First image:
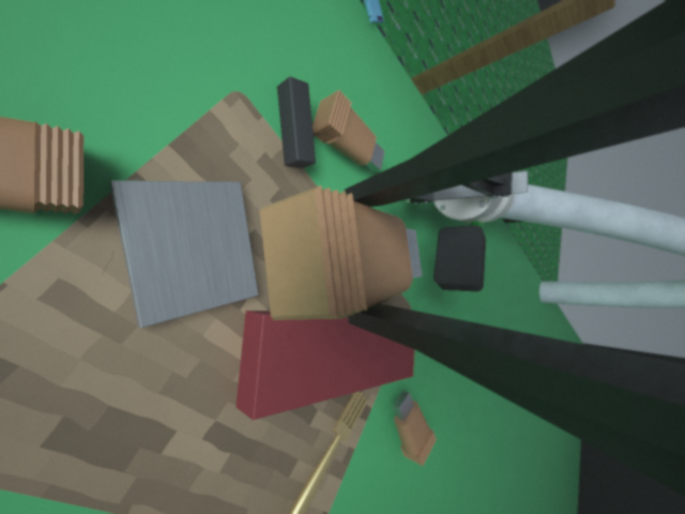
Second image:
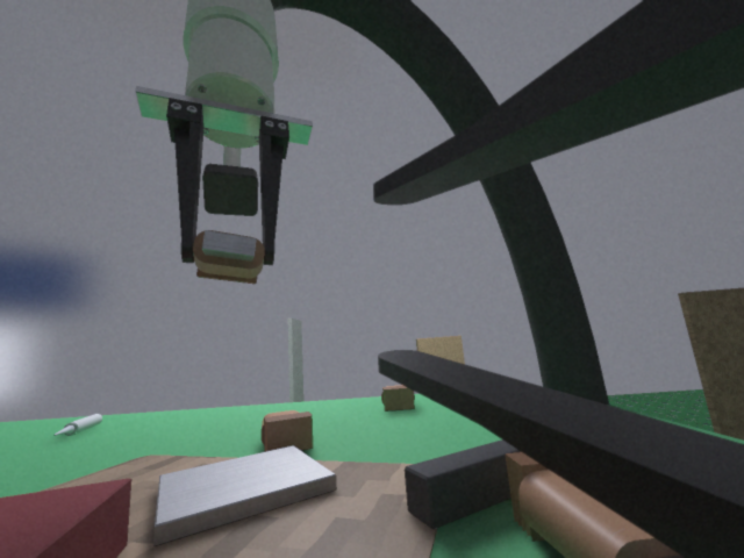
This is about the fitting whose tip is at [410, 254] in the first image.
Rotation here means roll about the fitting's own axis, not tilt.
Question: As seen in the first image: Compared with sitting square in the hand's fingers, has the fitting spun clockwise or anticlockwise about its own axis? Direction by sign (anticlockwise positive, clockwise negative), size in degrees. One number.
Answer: 7
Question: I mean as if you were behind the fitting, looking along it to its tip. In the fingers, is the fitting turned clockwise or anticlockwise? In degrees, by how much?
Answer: 7° anticlockwise
